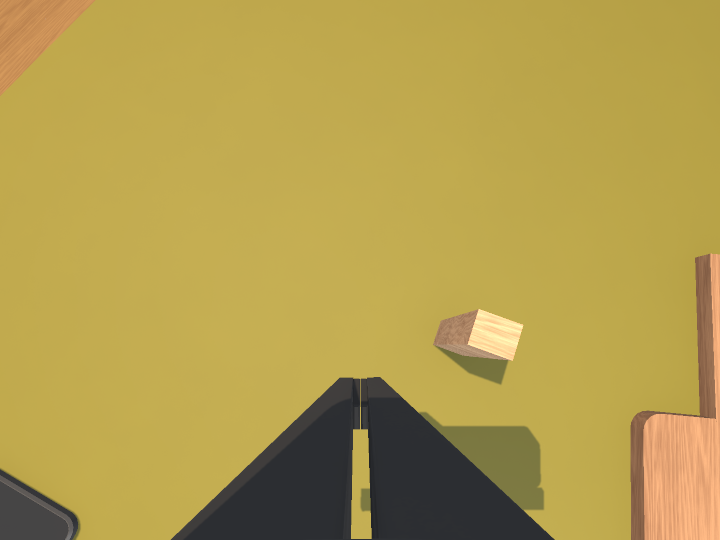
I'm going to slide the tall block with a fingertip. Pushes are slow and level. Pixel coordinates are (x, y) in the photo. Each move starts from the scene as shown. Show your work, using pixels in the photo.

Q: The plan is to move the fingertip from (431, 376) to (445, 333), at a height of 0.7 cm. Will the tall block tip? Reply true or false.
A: Center of mass: (469, 336)
The push is 0.7 cm up, and the edge of the base is 1.0 cm past the center of mass.
Tipping takes table friction over about 1.4, and most tables have less.
Answer: false

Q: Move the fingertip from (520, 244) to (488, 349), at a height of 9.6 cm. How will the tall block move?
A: Center of mass: (469, 336)
The push is 9.6 cm up, and the edge of the base is 0.9 cm past the center of mass.
Tipping takes table friction over about 0.1, and most tables have more.
Answer: It starts to tip over.
